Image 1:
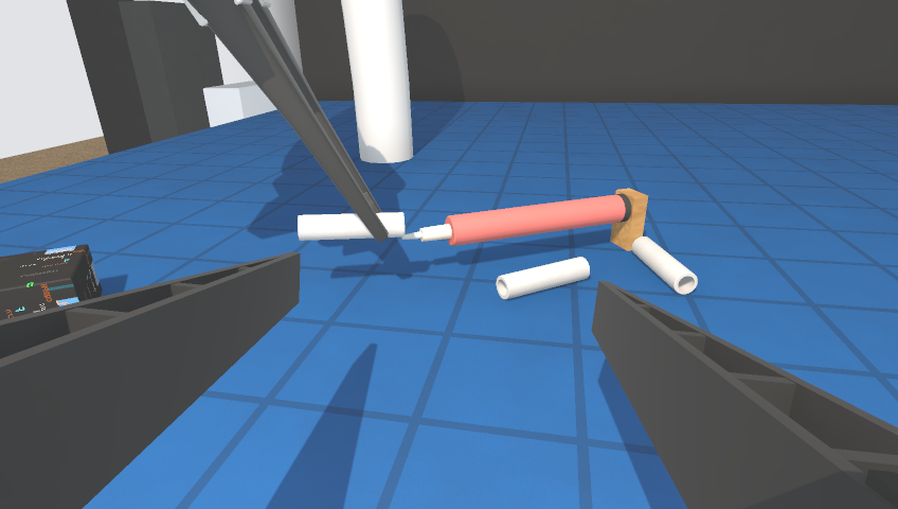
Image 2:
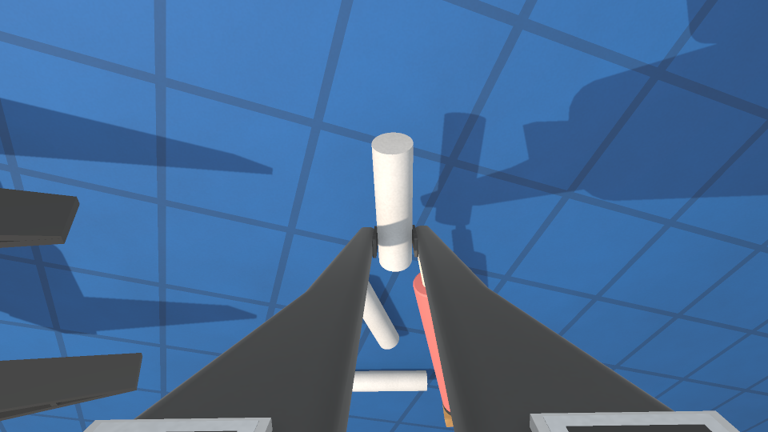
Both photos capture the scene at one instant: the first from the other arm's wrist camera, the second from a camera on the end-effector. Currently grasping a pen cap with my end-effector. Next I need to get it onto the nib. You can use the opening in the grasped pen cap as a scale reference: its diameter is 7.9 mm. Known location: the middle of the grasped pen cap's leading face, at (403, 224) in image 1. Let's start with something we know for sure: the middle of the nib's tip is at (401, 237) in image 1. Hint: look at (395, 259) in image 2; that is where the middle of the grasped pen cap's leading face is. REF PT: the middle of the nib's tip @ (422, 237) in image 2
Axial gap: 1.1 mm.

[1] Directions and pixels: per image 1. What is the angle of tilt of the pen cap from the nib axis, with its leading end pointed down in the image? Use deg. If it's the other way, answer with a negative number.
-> 6
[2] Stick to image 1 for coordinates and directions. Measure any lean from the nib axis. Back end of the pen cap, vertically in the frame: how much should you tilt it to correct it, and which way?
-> 6°, down
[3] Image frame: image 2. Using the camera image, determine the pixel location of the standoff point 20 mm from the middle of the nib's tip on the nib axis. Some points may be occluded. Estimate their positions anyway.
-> (413, 193)
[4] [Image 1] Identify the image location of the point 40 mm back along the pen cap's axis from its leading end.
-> (314, 227)
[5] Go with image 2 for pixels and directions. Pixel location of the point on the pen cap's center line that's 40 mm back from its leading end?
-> (392, 163)
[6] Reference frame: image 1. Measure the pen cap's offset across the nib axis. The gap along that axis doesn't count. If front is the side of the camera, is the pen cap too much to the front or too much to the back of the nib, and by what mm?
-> Too much to the front, 13.2 mm.
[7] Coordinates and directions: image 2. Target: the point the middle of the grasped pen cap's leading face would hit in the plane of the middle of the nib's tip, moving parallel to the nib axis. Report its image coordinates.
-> (396, 262)
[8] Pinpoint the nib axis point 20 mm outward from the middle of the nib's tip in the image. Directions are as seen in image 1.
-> (360, 243)
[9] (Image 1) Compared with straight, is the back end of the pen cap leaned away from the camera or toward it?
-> Away from the camera
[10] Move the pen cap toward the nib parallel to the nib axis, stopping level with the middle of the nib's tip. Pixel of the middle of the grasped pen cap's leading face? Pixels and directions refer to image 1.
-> (406, 224)
